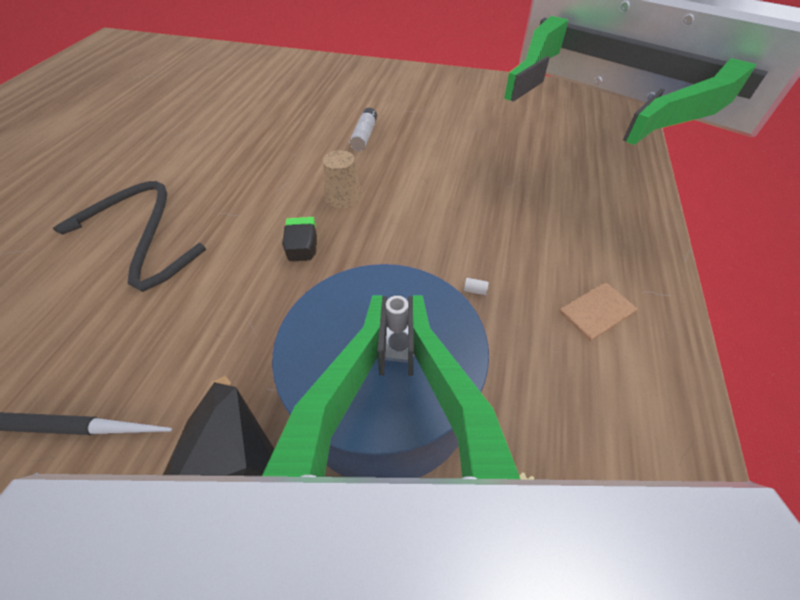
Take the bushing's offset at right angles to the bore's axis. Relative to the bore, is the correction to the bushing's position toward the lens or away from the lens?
Toward the lens
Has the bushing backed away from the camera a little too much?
Yes
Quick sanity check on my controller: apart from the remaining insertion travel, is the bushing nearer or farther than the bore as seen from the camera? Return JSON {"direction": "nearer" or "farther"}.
{"direction": "farther"}
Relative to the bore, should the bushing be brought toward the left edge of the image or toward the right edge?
It should be brought toward the right edge.
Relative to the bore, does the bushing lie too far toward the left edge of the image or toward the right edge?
It lies too far toward the left edge.
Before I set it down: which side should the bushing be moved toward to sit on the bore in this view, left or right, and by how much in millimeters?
Right, 0.7 millimeters
